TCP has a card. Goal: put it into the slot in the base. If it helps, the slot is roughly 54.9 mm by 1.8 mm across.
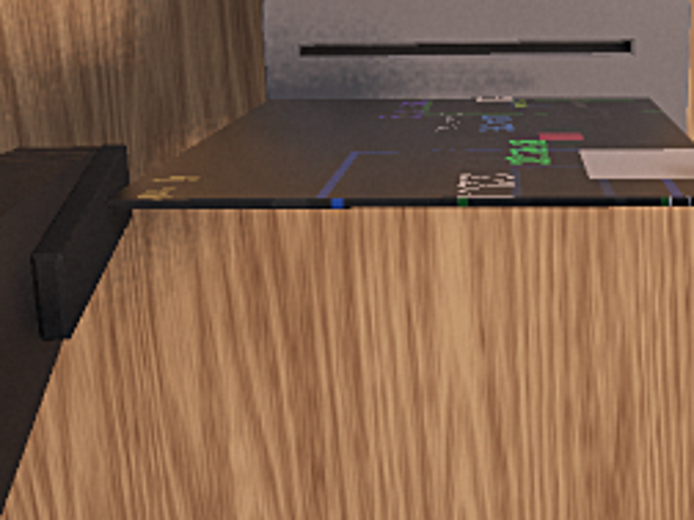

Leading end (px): (458, 101)
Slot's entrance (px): (465, 50)
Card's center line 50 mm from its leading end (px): (443, 147)
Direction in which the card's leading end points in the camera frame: [0.01, -0.14, 0.99]
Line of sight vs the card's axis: 6°
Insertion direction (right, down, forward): [-0.03, -0.29, 0.96]
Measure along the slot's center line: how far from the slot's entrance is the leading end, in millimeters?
Hard to tell when looking along the axis: probably 27 to 52 mm. A side view would help.
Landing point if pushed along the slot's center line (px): (455, 47)
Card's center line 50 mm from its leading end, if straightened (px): (464, 217)
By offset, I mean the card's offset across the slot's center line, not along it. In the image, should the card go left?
No
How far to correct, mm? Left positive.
-1.6 mm
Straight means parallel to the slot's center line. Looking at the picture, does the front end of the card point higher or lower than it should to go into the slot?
lower
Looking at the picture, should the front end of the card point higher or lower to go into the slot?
higher
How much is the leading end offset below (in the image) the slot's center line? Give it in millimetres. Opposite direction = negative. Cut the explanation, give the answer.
-0.4
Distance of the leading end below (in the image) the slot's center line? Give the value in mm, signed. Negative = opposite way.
-0.4
